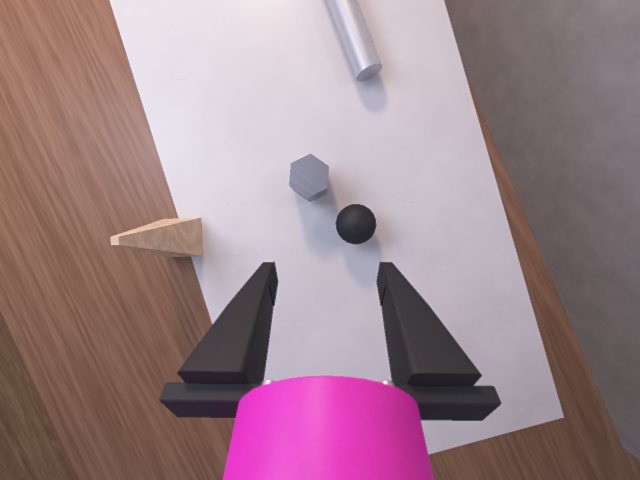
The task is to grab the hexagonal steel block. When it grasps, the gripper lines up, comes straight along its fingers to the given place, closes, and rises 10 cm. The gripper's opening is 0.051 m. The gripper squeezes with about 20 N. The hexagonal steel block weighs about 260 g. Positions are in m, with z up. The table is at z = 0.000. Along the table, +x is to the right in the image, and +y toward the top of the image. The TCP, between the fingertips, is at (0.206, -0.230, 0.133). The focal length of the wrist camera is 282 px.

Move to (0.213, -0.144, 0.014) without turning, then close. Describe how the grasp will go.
A finger hits the hexagonal steel block on the way in.

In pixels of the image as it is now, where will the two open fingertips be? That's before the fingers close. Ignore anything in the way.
(306, 159) and (362, 158)

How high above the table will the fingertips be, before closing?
0.014 m

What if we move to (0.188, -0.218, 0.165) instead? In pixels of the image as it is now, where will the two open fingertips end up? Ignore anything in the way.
(218, 252) and (347, 252)

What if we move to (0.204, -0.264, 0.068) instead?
(290, 303) and (359, 303)

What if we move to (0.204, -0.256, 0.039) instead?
(294, 285) and (355, 285)

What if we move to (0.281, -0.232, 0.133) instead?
(425, 275) and (529, 275)

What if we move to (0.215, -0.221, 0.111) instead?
(298, 250) and (386, 250)

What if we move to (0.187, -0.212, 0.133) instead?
(240, 235) and (341, 235)

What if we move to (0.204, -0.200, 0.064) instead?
(290, 217) and (358, 217)
